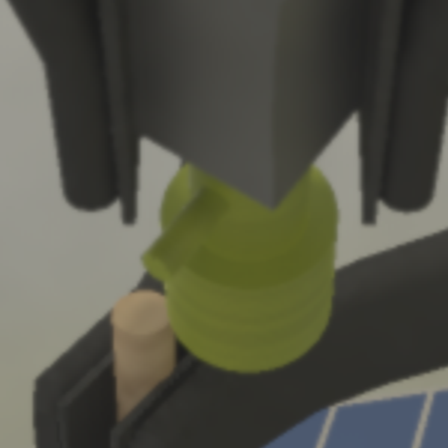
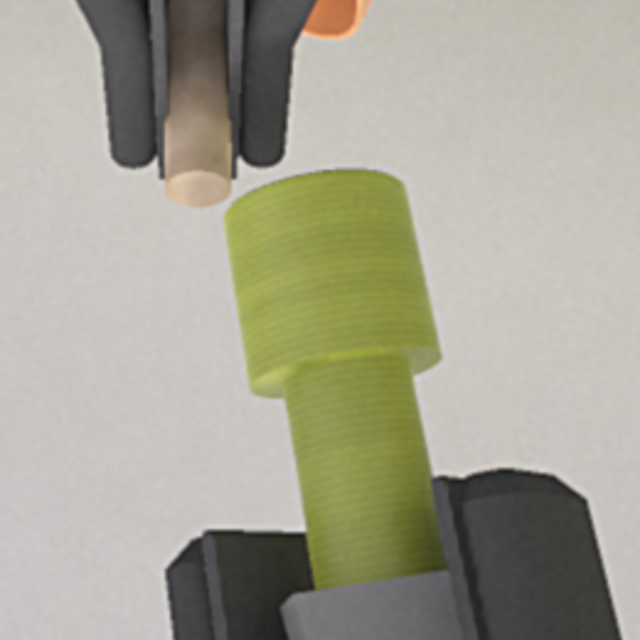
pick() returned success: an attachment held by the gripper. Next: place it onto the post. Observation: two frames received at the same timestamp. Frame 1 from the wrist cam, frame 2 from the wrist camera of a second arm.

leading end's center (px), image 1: (249, 300)
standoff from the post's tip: 0.0039 m
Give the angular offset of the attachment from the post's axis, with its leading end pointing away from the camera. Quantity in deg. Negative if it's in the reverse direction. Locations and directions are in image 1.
14
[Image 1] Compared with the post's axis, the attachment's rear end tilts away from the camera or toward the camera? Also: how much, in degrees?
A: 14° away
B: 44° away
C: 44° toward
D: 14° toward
D
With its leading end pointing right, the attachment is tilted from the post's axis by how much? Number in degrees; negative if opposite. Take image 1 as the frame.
1
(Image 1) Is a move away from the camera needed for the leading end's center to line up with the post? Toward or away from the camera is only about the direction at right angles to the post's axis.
yes
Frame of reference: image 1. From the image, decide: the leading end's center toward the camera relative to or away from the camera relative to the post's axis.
toward
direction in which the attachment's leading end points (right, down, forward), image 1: [-0.05, 0.61, 0.79]
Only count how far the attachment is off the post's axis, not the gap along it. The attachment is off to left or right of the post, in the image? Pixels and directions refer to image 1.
Right
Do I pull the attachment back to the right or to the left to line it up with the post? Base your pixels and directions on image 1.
left
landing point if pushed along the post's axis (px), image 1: (248, 329)
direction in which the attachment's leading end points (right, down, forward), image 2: [-0.15, -0.91, 0.39]
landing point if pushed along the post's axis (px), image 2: (311, 164)
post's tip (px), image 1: (142, 312)
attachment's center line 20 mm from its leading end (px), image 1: (249, 175)
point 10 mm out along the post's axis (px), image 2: (198, 291)
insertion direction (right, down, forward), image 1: [-0.05, 0.79, 0.62]
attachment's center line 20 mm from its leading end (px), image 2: (358, 444)
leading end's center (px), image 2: (314, 203)
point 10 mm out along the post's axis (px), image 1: (139, 234)
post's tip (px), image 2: (198, 189)
